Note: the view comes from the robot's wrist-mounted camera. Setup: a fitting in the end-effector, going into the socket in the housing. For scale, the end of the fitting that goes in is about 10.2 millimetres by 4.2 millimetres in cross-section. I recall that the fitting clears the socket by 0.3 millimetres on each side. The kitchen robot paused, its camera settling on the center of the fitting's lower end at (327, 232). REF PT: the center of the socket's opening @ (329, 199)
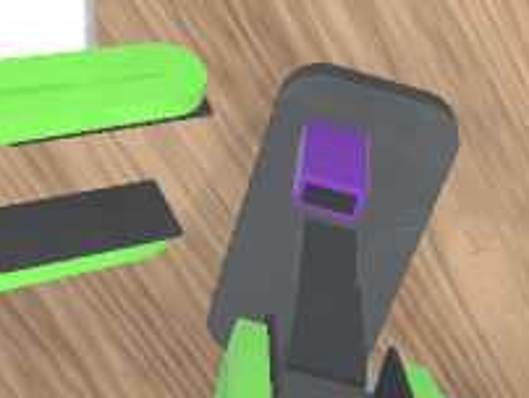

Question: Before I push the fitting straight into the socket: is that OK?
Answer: Yes. It's lined up and straight, so push it straight in.
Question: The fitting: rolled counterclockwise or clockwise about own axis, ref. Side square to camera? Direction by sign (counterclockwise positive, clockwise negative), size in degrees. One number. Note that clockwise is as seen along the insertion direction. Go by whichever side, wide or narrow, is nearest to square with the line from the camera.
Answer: -15
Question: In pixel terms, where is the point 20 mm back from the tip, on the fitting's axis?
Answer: (324, 298)
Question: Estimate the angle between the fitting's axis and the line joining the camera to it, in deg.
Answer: 34°
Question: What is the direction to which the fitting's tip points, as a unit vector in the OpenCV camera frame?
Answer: [0.09, -0.49, 0.87]
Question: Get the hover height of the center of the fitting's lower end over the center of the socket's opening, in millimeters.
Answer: 11.2 mm
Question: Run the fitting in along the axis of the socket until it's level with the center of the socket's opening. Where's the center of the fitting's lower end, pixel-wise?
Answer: (329, 200)
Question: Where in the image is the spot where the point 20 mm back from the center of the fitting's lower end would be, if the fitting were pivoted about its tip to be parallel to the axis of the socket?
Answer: (323, 298)
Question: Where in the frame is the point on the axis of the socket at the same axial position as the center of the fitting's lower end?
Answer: (327, 231)
